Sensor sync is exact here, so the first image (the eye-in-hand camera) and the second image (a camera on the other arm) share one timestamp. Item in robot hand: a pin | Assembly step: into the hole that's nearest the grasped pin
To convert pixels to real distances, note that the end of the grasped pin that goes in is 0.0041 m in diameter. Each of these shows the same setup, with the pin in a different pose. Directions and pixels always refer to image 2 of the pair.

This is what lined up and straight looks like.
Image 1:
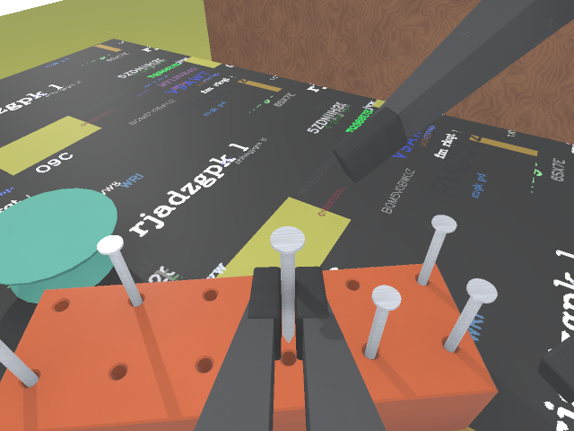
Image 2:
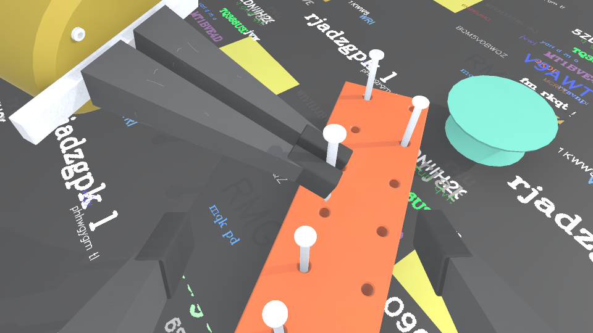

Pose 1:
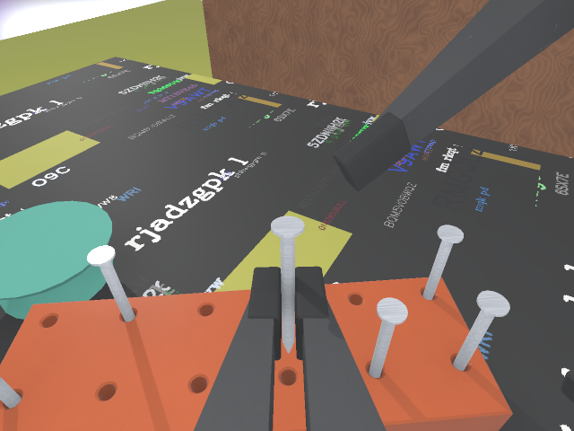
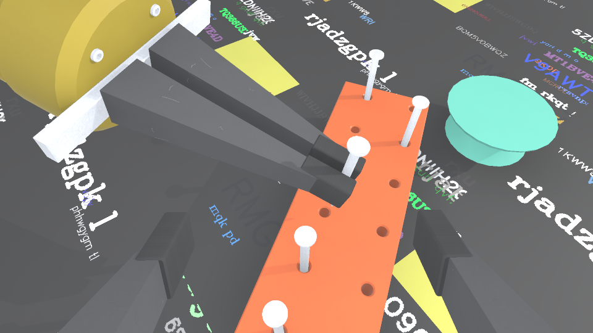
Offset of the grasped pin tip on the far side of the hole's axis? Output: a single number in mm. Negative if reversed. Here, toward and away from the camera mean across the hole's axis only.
-1.1
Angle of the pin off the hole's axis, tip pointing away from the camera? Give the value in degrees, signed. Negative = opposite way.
2
